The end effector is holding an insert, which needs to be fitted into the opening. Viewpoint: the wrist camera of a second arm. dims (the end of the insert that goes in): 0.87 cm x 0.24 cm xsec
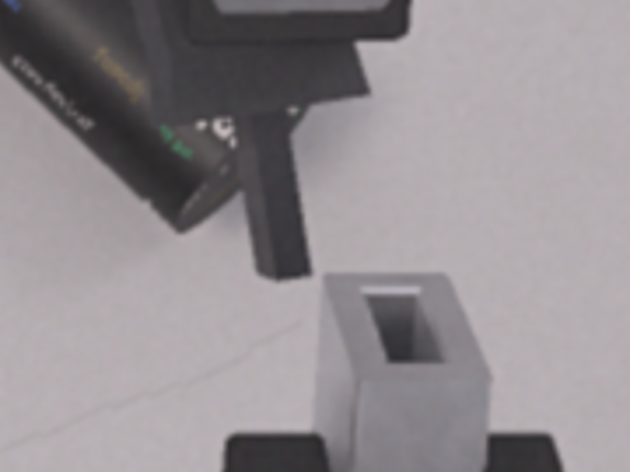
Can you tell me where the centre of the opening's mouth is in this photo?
(403, 324)
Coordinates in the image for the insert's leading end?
(284, 276)
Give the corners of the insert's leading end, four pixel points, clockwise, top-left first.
(257, 275), (289, 270), (312, 277), (277, 282)
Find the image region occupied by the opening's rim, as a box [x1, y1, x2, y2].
[363, 289, 446, 361]
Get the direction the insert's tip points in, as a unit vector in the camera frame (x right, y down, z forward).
[0.16, 0.99, -0.02]
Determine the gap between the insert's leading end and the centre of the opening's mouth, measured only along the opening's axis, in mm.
2.0 mm
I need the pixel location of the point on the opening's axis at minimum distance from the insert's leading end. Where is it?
(406, 297)
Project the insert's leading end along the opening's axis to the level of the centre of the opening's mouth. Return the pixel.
(282, 302)
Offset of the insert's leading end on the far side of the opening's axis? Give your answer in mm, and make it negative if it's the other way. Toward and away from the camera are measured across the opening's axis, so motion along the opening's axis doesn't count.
+1.7
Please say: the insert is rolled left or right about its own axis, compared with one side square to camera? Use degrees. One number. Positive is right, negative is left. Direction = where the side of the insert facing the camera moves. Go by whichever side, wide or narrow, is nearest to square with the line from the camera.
+9
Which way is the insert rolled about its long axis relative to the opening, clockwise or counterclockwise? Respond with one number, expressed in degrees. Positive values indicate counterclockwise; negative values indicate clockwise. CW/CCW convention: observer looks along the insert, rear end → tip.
+4
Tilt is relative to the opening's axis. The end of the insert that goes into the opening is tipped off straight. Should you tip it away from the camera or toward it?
away
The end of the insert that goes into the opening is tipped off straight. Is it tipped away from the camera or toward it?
toward
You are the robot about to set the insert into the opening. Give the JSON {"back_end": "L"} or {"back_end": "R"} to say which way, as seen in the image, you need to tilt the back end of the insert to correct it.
{"back_end": "R"}
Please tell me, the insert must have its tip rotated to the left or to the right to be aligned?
To the left.
